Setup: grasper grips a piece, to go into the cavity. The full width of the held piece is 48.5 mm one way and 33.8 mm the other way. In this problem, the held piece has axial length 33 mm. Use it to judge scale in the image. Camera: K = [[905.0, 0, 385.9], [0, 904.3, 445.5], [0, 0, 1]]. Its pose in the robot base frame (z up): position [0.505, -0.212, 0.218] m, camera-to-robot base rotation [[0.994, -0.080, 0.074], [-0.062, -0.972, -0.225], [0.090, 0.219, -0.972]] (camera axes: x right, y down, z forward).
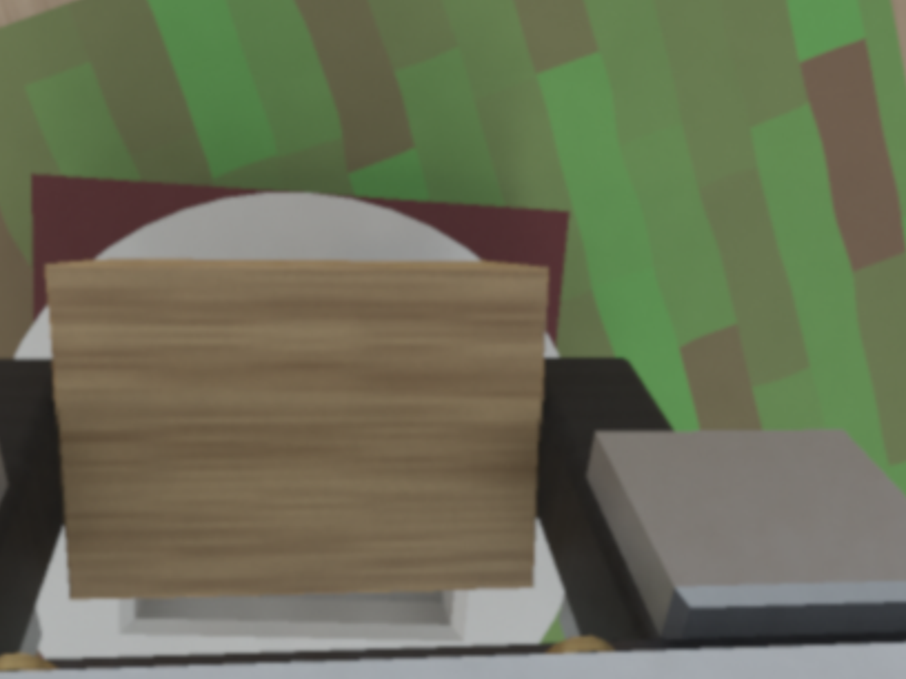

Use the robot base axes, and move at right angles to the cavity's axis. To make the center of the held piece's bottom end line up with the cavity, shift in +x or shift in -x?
-x
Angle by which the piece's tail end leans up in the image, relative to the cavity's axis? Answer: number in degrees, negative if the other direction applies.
0
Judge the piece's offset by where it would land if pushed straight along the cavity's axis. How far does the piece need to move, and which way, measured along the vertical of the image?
23.9 mm toward the bottom
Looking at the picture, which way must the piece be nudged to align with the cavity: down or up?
Down
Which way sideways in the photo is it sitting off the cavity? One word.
right
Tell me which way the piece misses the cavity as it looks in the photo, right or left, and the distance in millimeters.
Right, 1.1 millimeters
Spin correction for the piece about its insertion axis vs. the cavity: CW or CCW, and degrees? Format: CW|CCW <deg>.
CW 3
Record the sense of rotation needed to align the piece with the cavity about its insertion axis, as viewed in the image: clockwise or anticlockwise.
clockwise
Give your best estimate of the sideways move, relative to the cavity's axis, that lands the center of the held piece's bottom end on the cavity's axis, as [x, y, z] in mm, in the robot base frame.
[-2.6, -23.8, 0.0]
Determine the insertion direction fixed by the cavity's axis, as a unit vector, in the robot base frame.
[0.00, 0.00, -1.00]
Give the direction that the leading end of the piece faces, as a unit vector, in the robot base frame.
[0.00, 0.00, -1.00]
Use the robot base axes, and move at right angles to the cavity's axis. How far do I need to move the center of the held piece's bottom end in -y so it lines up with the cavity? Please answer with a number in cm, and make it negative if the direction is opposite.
+2.38
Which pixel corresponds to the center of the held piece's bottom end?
[304, 386]
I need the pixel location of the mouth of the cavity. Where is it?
[300, 516]
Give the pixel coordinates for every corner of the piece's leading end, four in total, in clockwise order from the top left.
[115, 258], [484, 261], [476, 502], [129, 508]
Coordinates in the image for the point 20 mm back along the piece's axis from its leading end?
[304, 413]
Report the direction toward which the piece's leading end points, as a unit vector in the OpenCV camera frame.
[-0.09, -0.22, 0.97]
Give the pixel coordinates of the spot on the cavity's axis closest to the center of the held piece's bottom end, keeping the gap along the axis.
[299, 553]
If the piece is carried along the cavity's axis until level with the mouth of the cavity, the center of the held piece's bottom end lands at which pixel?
[304, 368]
